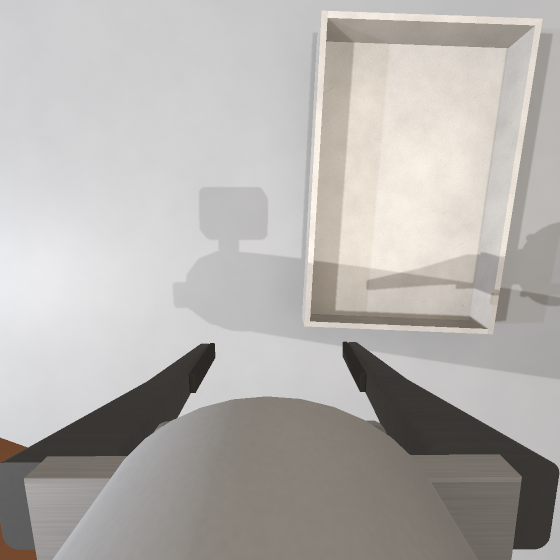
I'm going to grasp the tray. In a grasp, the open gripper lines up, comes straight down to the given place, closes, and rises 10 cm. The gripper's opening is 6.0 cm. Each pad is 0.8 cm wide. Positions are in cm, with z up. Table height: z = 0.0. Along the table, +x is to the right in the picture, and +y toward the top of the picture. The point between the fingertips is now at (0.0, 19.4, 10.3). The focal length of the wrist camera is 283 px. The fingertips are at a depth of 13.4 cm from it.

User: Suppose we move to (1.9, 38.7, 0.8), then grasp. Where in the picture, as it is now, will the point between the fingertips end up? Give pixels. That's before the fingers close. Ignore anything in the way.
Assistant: (307, 36)

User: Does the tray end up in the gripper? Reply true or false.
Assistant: false
